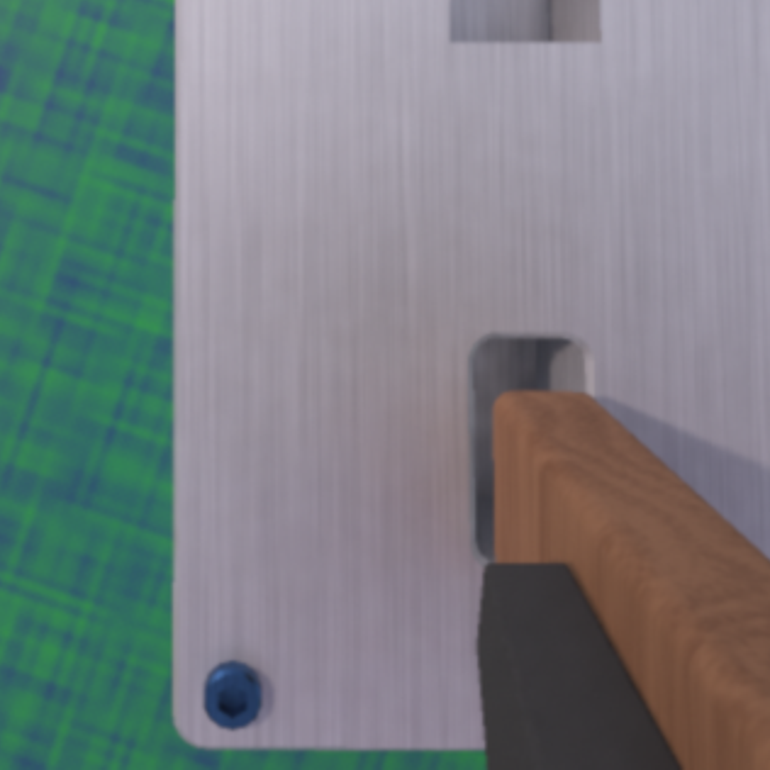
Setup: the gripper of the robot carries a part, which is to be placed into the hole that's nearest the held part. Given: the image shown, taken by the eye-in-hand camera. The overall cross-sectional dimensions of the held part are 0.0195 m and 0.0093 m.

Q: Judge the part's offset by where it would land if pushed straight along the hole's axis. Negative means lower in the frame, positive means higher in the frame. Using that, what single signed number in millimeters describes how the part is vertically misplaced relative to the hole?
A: -3.2 mm
